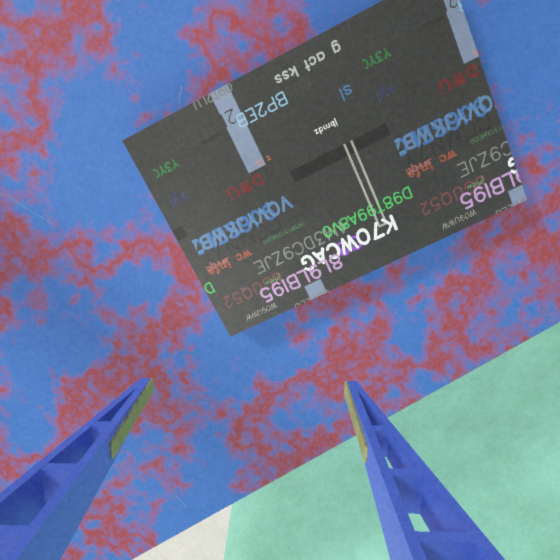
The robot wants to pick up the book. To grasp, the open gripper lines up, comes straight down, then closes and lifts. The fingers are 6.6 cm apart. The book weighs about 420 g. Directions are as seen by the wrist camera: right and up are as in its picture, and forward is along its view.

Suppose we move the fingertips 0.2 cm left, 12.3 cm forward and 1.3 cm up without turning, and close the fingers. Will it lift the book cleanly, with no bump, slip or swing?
No
